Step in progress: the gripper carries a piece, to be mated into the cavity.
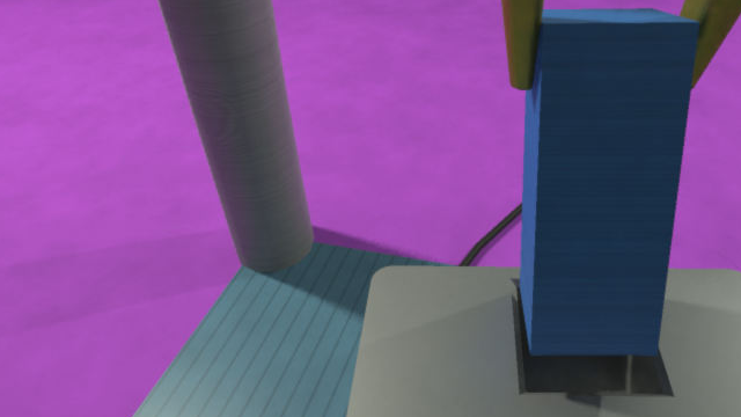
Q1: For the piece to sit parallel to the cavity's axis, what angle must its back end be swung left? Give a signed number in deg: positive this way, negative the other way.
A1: -5

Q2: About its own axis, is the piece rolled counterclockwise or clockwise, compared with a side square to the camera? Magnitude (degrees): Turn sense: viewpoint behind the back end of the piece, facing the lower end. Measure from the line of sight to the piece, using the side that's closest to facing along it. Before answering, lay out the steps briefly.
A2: Across its lower end, its midline runs from (524, 317) to (639, 317)
Square to the camera, that would run from (524, 309) to (641, 325)
So it's rolled about 13° counterclockwise
=> 13° counterclockwise

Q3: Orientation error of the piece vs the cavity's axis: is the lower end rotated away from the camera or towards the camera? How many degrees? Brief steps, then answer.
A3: Lower end at (581, 317)
50 mm back along its center line: (593, 156)
If it were straight, that would be at (607, 183)
The difference has a component of 30.6 px away from the camera
At about 2.32 px/mm, that's 30.6 / 2.32 = 13.2 mm
Its back end leans asin(13.2 / 50) = 15° that way, so its lower end points towards the camera
=> 15° towards

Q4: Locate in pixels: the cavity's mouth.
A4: (584, 331)

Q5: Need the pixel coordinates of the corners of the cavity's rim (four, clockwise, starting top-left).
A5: (516, 282), (632, 284), (665, 390), (526, 388)

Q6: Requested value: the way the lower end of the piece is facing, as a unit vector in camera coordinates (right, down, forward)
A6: [0.01, 0.94, 0.33]

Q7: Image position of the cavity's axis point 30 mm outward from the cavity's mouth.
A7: (598, 260)

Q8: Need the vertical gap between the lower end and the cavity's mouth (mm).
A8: 6.3

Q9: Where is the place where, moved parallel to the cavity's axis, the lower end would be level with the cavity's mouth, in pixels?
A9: (579, 331)
